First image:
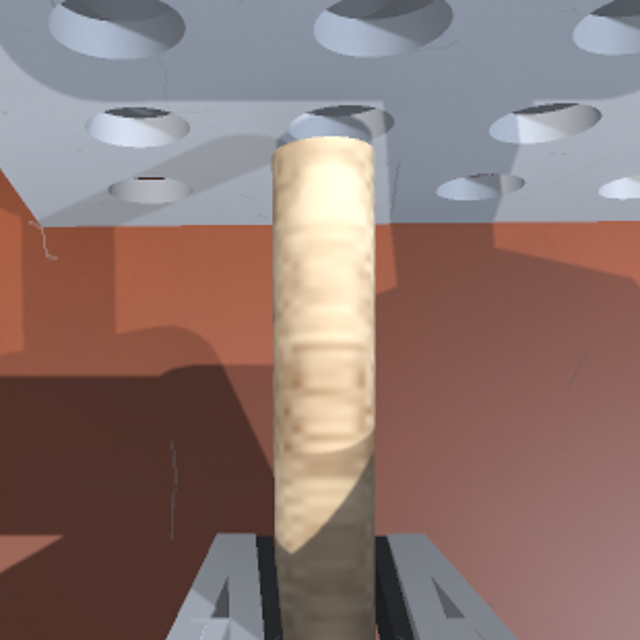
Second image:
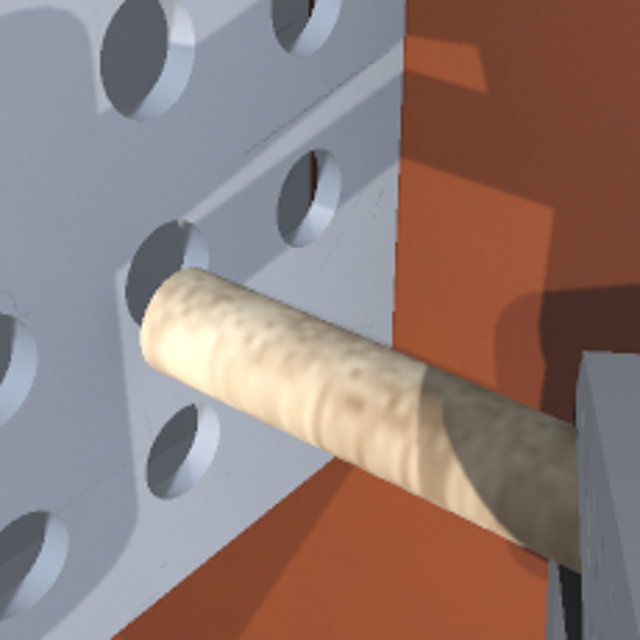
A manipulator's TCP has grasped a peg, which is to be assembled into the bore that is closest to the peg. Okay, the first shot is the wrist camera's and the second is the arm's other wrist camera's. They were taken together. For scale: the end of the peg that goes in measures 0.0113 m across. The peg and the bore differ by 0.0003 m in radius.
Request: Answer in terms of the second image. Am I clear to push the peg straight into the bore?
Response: Not yet. Move the peg 4 mm up in the image. Then guide it straight in.
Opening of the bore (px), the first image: [340, 126]
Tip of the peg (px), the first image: [322, 155]
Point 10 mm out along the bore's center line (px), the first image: [341, 215]
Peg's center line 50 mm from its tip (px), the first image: [324, 602]
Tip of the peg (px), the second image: [181, 320]
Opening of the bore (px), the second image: [168, 275]
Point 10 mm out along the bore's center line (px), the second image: [242, 307]
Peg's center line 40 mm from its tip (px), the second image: [521, 473]
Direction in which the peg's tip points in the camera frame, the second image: [-0.83, -0.36, 0.42]
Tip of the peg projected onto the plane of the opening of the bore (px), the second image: [151, 307]
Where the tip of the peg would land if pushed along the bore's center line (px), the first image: [322, 117]
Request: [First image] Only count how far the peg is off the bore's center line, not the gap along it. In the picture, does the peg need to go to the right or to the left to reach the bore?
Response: It needs to go to the right.
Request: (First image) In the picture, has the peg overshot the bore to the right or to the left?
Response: It has overshot to the left.
